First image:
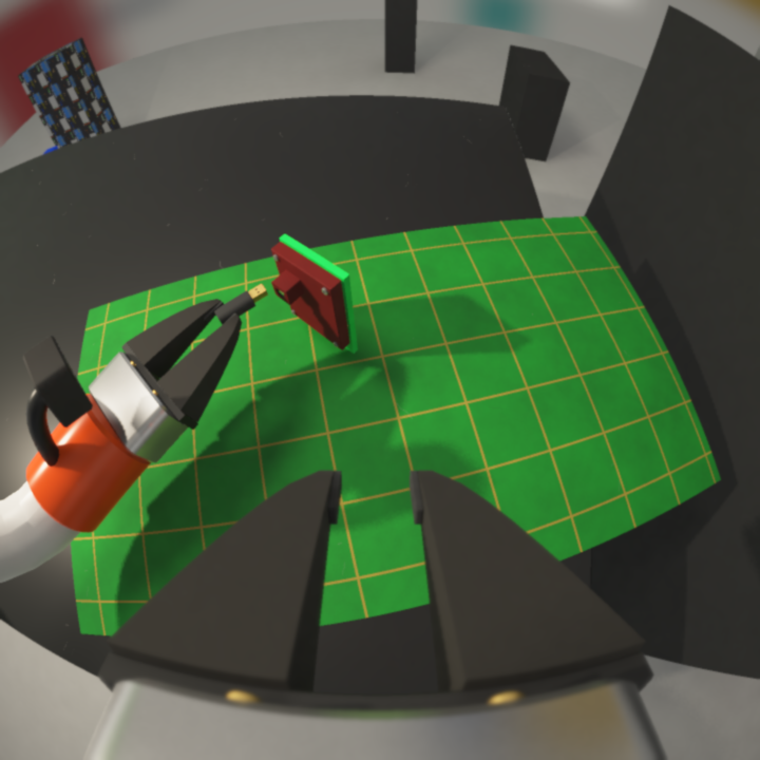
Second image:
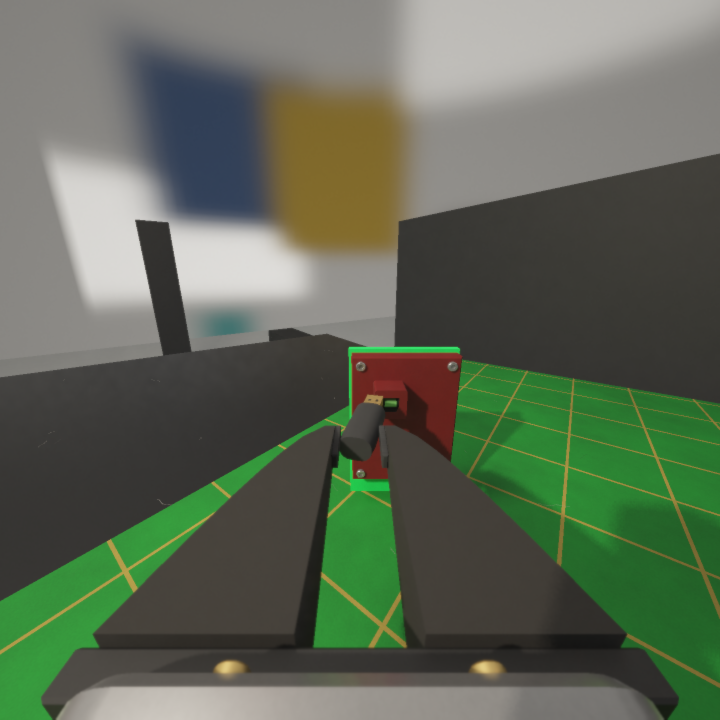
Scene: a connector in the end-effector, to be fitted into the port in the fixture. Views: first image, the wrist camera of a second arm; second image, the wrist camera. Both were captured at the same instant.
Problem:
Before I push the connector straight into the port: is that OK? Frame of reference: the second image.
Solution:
Not yet. Tilt the connector's back end 13.8° right, pivoting on its leading end. Move the connector 7.6 mm right and 6.6 mm to the far side. Then push it straight in.
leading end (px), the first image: [265, 289]
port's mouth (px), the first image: [280, 293]
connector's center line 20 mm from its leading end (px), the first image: [242, 303]
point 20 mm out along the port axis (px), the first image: [261, 311]
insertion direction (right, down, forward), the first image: [0.65, -0.69, 0.31]
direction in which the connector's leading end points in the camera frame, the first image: [0.81, -0.54, 0.22]
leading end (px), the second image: [375, 401]
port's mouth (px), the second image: [390, 405]
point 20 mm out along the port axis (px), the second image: [395, 423]
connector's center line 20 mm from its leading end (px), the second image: [366, 421]
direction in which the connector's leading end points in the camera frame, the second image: [0.24, -0.30, 0.92]
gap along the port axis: 6.6 mm
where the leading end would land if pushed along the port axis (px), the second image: [374, 396]
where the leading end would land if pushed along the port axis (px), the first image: [271, 284]

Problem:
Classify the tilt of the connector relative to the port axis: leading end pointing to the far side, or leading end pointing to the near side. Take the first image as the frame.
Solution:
near side

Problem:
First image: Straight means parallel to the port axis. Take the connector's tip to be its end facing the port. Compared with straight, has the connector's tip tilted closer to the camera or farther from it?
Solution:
Closer to the camera.
